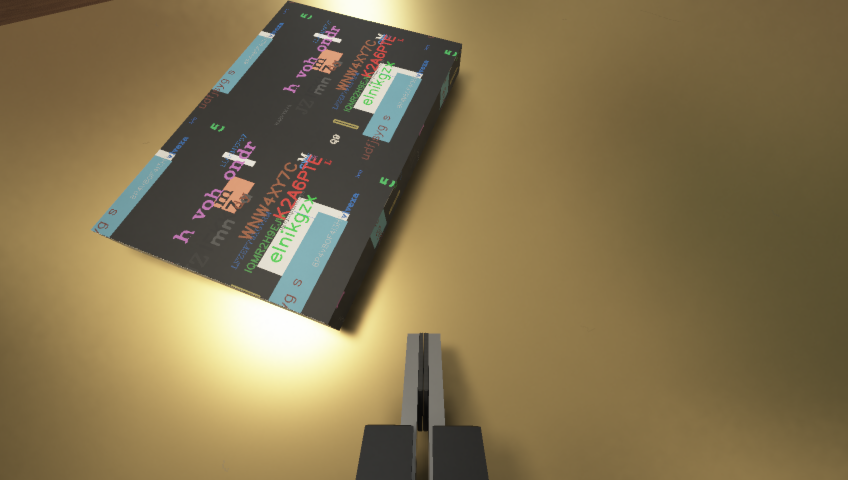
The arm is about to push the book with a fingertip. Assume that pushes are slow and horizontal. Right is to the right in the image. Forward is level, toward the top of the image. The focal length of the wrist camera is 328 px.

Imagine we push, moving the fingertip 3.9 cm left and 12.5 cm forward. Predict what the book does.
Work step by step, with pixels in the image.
The push goes from (423, 352) to (358, 134).
In the image, it goes mostly up.
The center of mass is at (309, 136).
The push's line passes right of the center of mass.
Pushing up, right of the center of mass, turns it counterclockwise.
Answer: It slides, and turns counterclockwise by about 10° (seen from above).

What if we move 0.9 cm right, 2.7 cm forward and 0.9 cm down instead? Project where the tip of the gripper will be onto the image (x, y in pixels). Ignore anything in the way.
(441, 297)

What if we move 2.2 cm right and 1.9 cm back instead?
(474, 400)

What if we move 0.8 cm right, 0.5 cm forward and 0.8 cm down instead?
(440, 342)
